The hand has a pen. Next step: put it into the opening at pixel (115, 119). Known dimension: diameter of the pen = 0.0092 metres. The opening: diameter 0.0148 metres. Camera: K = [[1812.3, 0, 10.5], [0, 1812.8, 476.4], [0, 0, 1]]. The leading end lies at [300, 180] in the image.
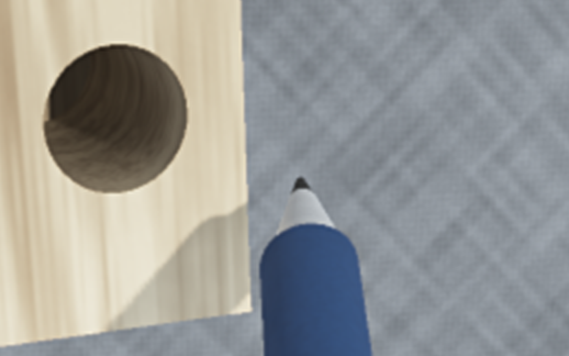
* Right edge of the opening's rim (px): [187, 117]
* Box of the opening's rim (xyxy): [43, 43, 187, 193]
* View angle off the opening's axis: 17°
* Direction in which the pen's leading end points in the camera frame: [0.08, -0.58, 0.81]
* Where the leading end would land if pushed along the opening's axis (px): [295, 177]
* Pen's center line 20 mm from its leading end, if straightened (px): [374, 224]
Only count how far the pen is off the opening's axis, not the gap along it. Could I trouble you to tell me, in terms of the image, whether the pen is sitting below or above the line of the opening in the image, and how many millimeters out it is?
Below, 6.5 mm
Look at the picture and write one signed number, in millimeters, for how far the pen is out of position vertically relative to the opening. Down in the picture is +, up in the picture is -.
+6.5 mm
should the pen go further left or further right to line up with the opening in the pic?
further left
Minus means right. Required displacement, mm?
19.0 mm
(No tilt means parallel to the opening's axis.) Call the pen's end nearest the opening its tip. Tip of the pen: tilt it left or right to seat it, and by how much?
Left by 16°
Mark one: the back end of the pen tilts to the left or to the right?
left
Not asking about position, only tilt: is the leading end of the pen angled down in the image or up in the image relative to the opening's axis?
Up
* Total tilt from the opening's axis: 22°
